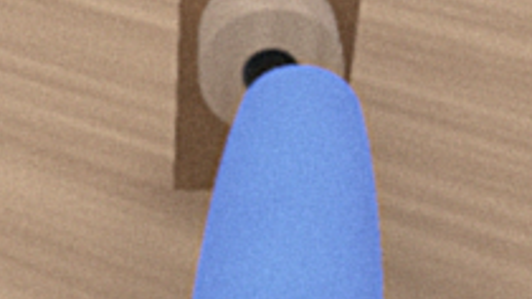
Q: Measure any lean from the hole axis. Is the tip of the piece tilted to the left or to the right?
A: The tip is tilted to the right.
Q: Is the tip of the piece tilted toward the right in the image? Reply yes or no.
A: yes
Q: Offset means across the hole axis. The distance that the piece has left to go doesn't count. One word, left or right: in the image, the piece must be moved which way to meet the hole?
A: left
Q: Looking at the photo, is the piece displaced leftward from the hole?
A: No
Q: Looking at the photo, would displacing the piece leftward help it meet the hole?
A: Yes
